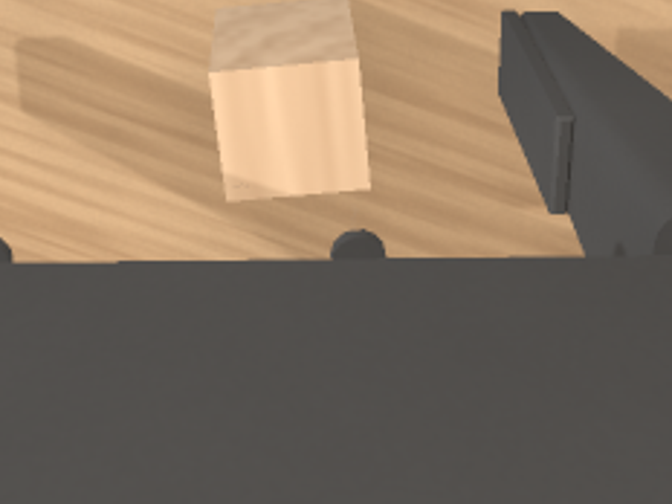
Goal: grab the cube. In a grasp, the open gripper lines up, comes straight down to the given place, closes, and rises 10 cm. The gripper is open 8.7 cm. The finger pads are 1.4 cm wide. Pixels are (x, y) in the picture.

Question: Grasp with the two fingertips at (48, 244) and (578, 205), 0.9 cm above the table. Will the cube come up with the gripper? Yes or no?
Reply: No
